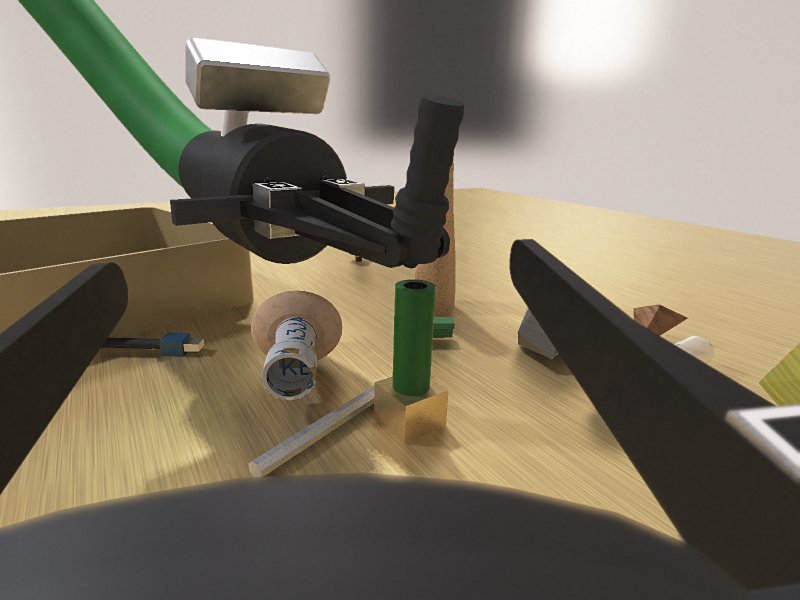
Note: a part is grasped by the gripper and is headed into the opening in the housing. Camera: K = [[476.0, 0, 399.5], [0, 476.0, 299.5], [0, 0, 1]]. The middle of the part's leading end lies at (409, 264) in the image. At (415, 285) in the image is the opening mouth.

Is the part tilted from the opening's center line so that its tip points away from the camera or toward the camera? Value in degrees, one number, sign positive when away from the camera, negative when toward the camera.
+12
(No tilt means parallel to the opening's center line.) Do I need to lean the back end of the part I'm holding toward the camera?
No.
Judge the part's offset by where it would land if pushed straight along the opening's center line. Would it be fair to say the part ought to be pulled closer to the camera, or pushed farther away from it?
pulled
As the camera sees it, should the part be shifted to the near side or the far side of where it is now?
the near side
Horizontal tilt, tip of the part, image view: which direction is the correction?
Right
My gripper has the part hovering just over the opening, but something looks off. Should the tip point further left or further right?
Further right.
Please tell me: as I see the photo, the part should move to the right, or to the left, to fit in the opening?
To the right
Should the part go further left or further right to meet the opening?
right
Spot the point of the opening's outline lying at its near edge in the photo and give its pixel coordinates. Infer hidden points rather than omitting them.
(415, 289)
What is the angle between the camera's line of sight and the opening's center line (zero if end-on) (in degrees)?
72
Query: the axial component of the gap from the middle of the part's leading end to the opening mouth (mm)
7.3
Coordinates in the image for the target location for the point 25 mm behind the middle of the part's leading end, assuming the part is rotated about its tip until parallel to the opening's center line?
(411, 204)
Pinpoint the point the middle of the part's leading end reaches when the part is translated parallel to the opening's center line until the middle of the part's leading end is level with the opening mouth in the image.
(408, 281)
